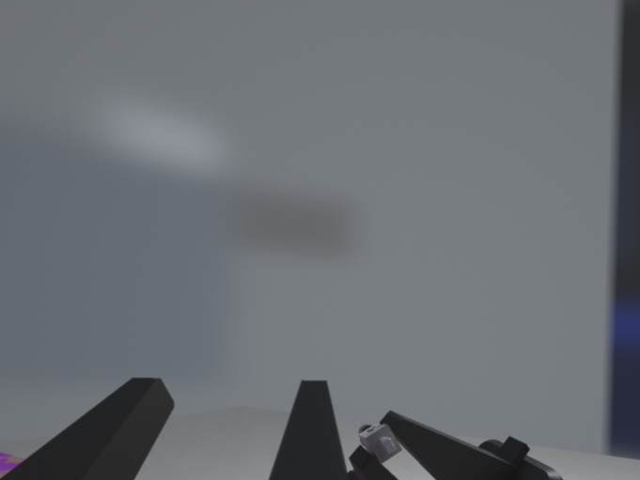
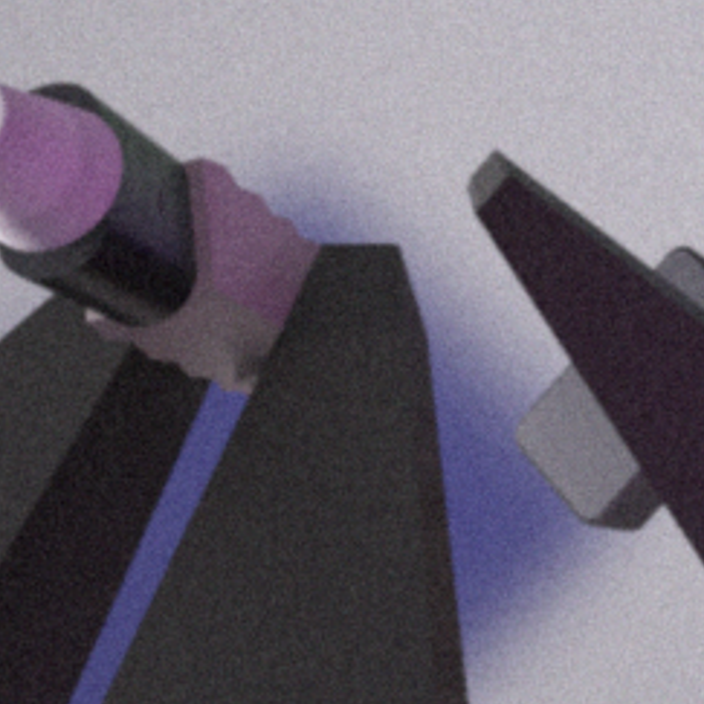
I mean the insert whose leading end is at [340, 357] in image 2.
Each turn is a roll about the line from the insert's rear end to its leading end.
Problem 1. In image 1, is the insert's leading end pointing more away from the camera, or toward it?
Toward

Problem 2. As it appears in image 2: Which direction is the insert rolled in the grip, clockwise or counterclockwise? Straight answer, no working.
Counterclockwise

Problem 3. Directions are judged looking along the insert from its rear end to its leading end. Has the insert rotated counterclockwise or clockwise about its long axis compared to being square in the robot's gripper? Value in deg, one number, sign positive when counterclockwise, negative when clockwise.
17
